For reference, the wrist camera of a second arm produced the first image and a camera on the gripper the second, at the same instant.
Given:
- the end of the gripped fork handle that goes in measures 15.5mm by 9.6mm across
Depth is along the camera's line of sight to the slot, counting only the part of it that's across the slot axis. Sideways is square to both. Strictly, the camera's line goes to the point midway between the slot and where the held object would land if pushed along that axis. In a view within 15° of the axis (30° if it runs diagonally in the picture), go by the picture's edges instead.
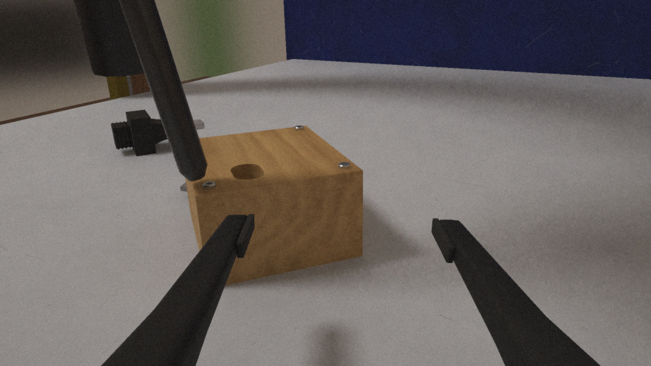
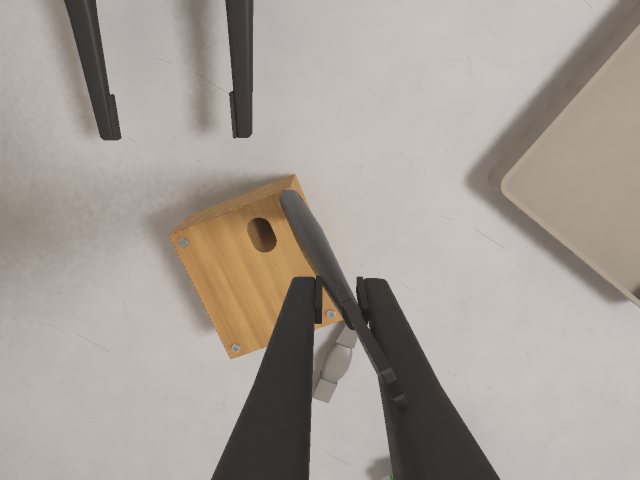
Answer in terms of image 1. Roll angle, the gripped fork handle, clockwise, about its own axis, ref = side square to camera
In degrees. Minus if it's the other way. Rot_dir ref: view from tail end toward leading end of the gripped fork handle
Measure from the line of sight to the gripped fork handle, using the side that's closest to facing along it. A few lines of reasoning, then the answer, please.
Across its leading end, its midline runs from (187, 179) to (204, 173)
Square to the camera, that would run from (187, 178) to (204, 173)
So it's rolled about 2° anticlockwise
So: -2
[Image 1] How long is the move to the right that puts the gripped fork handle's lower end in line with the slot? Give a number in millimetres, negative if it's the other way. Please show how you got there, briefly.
Leading end at (195, 176), slot at (247, 171)
Gap along the axis ≈ 4.3 mm
Pushed straight in, it lands at (197, 187)
Its miss has a component of 51.2 px to the left
Scale that way ≈ 2.8 px/mm
Offset = 51.2 / 2.8 = 18.3 mm
So: 18.3
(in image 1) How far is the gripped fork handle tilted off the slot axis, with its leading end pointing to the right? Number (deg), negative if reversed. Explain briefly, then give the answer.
Leading end at (195, 176)
50 mm back along its center line: (146, 28)
If it were straight, that would be at (175, 25)
The difference has a component of 30.2 px to the left
At about 3.39 px/mm, that's 30.2 / 3.39 = 8.9 mm
Its tail end leans asin(8.9 / 50) = 10° that way, so its leading end points to the right
So: 10
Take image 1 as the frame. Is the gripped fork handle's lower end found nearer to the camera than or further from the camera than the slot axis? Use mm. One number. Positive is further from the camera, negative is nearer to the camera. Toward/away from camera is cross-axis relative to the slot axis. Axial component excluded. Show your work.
Image 1: leading end at (195, 176), slot at (247, 171)
Image 2: leading end at (292, 204), slot at (261, 235)
Let g be the gap along the axis, d the offset away from image 1's camera, and s the offset to the right in image 1
s ≈ -18.3 mm
In image 1 it looks -0.2 mm out along the axis: 0.94 g + 0.34 d + 0.02 s = -0.2
In image 2 it looks 6.8 mm across the axis (right is positive): 0.64 d - 0.77 s = 6.8
Solving: g = 4.3 mm, d = -11.4 mm
So: -11.4
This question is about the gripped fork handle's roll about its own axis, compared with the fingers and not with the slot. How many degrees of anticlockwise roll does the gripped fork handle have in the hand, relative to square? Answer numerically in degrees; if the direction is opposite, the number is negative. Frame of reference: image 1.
26
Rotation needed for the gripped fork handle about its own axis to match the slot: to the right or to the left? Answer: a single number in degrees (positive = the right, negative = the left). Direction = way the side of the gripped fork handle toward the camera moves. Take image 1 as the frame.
-3
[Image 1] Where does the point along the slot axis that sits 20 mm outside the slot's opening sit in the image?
(242, 120)
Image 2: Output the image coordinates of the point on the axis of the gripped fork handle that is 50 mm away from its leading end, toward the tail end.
(307, 233)
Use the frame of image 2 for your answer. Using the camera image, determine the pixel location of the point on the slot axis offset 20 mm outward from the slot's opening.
(256, 248)
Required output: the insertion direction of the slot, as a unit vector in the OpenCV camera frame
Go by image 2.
[0.02, -0.29, 0.96]
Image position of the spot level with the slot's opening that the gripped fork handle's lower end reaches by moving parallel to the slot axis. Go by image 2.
(292, 202)
